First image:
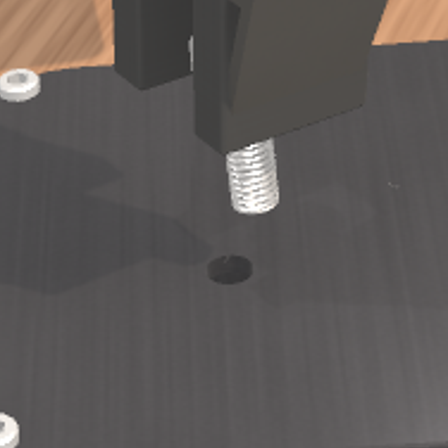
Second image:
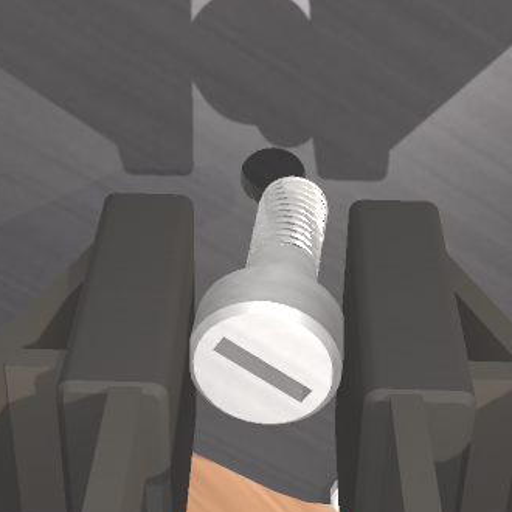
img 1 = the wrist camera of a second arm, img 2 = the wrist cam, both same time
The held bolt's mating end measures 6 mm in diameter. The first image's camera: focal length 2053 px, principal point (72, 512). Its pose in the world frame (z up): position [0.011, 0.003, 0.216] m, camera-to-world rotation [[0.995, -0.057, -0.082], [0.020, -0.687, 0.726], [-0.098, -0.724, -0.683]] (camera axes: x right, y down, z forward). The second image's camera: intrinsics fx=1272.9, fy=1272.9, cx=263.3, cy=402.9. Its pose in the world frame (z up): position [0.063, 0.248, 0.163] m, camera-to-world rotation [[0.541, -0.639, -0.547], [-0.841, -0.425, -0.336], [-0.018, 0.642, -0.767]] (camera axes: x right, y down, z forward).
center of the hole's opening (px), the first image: (229, 269)
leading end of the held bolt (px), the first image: (255, 202)
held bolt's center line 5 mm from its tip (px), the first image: (251, 167)
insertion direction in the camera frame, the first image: [0.10, 0.72, 0.68]
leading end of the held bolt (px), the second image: (294, 204)
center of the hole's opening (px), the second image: (272, 177)
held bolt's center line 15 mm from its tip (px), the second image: (275, 305)
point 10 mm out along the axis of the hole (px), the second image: (271, 234)
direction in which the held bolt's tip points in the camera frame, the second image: [0.12, -0.64, 0.76]
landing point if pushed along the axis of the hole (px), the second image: (294, 147)
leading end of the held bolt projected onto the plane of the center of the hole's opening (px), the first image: (258, 267)
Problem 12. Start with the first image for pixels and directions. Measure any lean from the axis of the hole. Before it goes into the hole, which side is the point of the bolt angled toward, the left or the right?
It's angled toward the right.
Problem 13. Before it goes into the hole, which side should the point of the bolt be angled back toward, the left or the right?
It should be angled back toward the left.
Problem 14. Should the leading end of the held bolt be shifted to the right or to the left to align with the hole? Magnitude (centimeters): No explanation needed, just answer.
0.37 cm left
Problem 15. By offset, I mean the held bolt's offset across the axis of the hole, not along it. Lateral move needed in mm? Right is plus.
-3.7 mm
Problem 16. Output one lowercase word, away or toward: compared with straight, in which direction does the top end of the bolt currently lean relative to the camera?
away
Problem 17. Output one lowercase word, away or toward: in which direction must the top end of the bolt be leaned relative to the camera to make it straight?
toward
